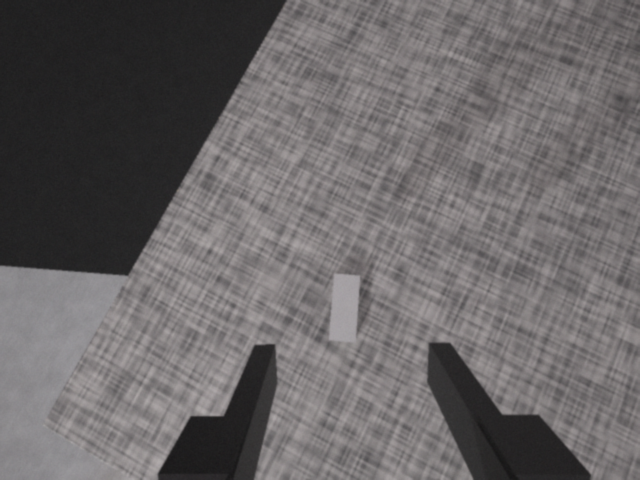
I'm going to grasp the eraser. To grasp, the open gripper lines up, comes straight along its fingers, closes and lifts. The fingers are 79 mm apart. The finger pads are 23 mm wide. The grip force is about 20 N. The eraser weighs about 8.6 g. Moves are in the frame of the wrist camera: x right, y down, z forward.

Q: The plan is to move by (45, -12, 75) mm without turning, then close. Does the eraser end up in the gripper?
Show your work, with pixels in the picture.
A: Open fingertips: (348, 309) and (454, 307)
Their height above the table: 10 mm
Way in: a finger hits the eraser at (336, 324).
Answer: No.

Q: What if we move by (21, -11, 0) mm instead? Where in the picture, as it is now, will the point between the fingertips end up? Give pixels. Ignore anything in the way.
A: (391, 340)

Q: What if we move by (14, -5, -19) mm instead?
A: (384, 365)
